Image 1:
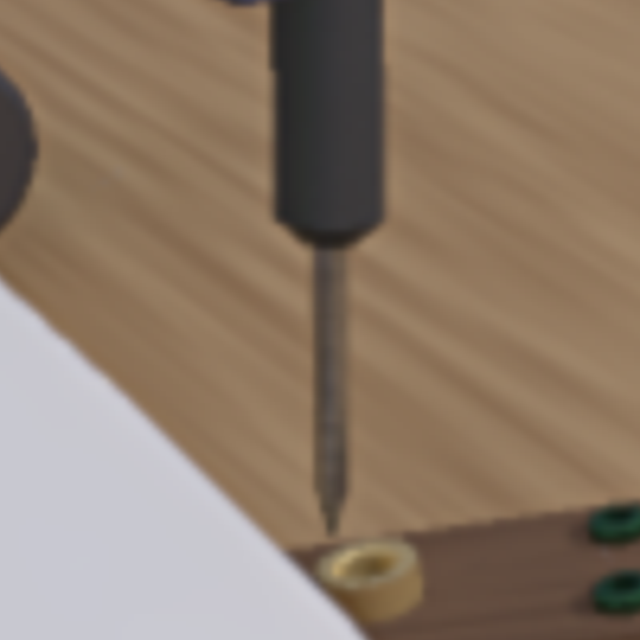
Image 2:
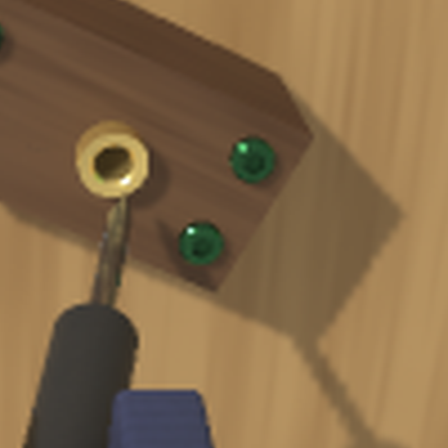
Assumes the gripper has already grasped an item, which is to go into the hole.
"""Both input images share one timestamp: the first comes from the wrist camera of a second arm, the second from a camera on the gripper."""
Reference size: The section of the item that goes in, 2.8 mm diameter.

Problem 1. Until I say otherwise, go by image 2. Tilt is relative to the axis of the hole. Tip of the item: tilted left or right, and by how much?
Right by 14°

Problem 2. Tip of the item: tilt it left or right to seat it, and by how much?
Left by 14°

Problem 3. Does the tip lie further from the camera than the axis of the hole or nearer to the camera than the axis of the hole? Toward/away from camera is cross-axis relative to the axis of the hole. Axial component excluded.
Further

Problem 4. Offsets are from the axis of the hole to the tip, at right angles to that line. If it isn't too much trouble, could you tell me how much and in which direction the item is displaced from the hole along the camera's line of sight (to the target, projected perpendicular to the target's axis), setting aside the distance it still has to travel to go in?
3.8 mm away from the camera

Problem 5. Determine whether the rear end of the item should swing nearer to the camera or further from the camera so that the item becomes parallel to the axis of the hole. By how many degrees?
1° nearer
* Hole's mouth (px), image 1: (366, 563)
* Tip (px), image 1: (331, 537)
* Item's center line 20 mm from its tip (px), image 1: (330, 297)
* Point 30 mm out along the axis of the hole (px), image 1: (295, 223)
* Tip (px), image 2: (124, 199)
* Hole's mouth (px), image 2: (114, 165)
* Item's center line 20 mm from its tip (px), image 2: (103, 301)
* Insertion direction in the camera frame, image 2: [-0.01, -0.57, 0.82]
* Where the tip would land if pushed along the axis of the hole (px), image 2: (122, 193)
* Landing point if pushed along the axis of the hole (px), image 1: (335, 552)
